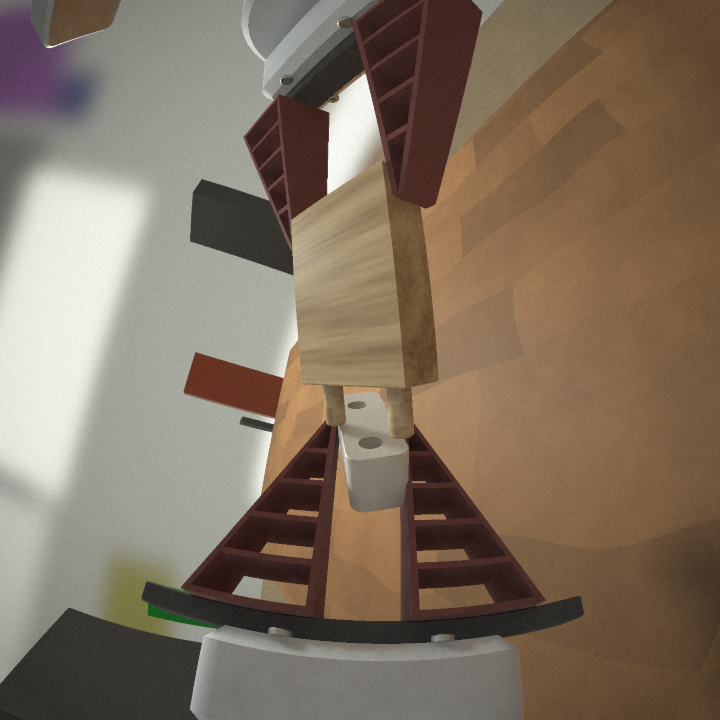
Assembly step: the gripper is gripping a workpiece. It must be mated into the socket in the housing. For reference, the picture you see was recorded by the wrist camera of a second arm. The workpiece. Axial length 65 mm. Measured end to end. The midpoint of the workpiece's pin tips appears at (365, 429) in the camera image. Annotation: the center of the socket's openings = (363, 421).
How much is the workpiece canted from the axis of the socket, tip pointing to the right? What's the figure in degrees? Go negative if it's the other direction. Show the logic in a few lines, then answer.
Tip at (365, 429)
50 mm back along its center line: (350, 246)
If it were straight, that would be at (353, 236)
The difference has a component of 4.4 px to the left
At about 3.93 px/mm, that's 4.4 / 3.93 = 1.1 mm
Its rear end leans asin(1.1 / 50) = 1° that way, so its tip points to the right
Final answer: 1

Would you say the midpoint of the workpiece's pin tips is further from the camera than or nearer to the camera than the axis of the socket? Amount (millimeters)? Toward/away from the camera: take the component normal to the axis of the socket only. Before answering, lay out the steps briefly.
Tip at (365, 429), socket at (363, 421)
Gap along the axis ≈ 3.4 mm
Pushed straight in, it lands at (366, 440)
Its miss has a component of 19.3 px nearer to the camera
Scale that way ≈ 1.6 px/mm
Offset = 19.3 / 1.6 = 12.1 mm
Final answer: 12.1 mm nearer

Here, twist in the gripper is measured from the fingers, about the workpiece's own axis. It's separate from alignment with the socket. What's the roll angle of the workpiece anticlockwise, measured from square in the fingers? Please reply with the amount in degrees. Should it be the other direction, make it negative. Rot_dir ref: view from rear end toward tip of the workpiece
-1

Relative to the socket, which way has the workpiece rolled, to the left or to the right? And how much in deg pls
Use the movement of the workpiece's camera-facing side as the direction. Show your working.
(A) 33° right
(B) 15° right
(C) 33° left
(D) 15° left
Across its tip, its midline runs from (357, 432) to (373, 427)
Matched to the socket, that would run from (355, 431) to (376, 428)
So it's rolled about 33° to the right
Final answer: A

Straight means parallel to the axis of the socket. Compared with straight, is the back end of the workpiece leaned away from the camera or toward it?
Away from the camera
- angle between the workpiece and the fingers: 0°
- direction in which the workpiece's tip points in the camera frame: [0.08, 1.00, 0.03]
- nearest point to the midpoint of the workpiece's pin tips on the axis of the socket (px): (362, 411)
